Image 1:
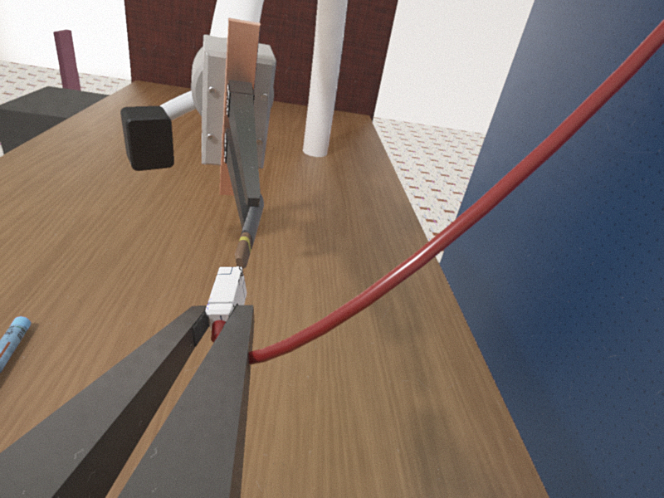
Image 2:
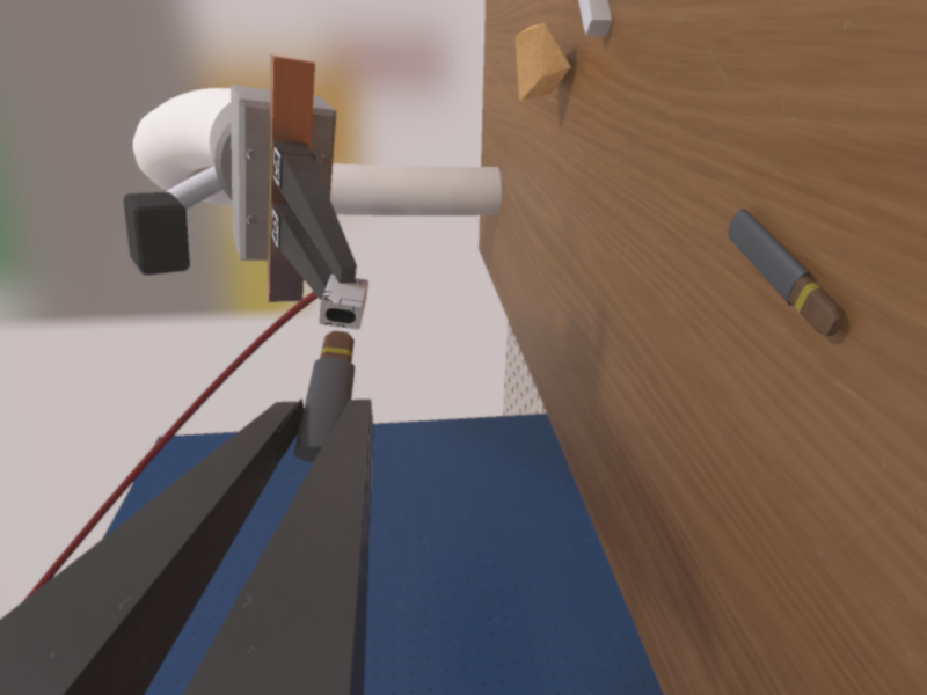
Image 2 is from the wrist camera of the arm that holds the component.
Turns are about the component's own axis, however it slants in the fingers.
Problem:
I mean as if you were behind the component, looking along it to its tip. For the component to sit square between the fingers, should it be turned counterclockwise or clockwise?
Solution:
counterclockwise

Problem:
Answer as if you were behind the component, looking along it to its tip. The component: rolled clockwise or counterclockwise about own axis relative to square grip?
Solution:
clockwise

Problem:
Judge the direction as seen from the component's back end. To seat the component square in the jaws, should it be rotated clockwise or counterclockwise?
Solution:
counterclockwise
